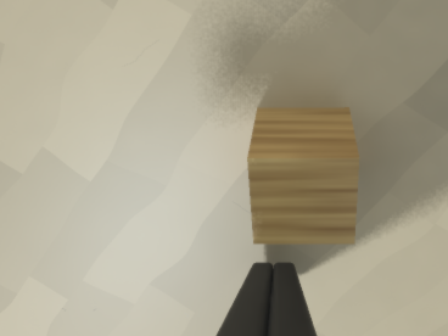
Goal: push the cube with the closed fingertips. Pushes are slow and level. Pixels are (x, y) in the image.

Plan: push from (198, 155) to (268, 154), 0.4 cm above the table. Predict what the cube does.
It slides along with almost no turn.
